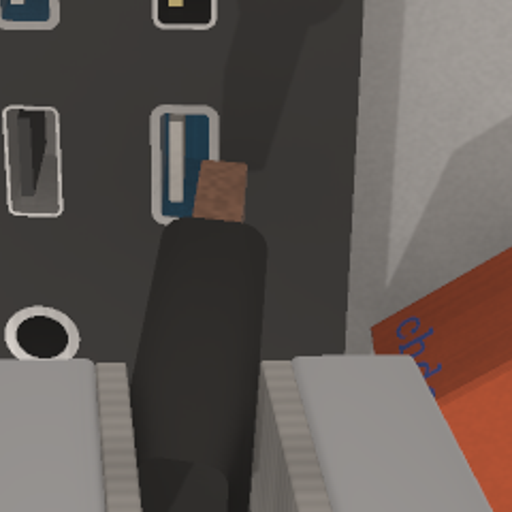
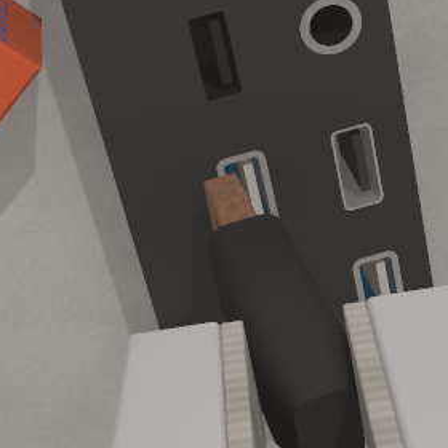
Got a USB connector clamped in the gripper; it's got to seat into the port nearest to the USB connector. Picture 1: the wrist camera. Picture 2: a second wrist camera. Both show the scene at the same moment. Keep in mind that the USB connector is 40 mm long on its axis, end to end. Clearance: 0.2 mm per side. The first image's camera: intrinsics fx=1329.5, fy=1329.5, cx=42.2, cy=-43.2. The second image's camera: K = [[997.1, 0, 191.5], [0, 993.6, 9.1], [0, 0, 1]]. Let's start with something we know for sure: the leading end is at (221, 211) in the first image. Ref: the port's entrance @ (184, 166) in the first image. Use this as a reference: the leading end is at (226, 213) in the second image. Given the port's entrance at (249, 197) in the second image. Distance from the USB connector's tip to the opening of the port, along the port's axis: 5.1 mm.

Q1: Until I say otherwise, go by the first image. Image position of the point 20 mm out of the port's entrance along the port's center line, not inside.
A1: (179, 283)

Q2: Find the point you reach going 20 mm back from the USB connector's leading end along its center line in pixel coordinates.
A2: (204, 337)

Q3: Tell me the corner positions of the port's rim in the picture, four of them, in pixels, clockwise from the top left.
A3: (160, 113), (209, 114), (208, 218), (161, 216)

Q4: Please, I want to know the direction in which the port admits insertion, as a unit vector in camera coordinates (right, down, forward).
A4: [0.12, -0.38, 0.92]

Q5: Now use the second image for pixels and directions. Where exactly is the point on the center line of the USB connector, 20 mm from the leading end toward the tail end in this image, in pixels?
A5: (269, 304)

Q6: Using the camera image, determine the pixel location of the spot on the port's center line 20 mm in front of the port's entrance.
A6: (281, 284)

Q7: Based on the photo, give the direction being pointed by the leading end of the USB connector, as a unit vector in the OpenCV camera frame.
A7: [-0.22, -0.35, 0.91]

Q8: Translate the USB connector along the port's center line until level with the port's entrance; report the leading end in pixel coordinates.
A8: (219, 193)

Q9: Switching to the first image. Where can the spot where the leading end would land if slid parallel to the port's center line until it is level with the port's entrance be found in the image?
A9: (221, 184)

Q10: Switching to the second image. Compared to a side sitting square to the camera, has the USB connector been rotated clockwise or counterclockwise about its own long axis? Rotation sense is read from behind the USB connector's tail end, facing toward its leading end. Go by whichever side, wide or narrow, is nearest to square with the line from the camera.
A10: Clockwise

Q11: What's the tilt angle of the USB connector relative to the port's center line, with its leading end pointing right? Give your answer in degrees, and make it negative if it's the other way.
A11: -4

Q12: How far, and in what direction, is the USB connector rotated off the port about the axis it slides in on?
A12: 2 degrees clockwise

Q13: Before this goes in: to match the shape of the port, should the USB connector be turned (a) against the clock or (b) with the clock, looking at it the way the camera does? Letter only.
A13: a

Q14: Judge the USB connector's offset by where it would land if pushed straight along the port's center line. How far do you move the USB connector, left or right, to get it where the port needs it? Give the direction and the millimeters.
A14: 3.7 mm right

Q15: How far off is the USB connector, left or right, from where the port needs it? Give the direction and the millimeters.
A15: 3.7 mm left

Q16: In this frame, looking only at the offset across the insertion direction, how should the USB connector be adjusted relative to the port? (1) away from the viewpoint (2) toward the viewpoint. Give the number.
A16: 1

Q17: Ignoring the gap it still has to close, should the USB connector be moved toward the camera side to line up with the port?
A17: No
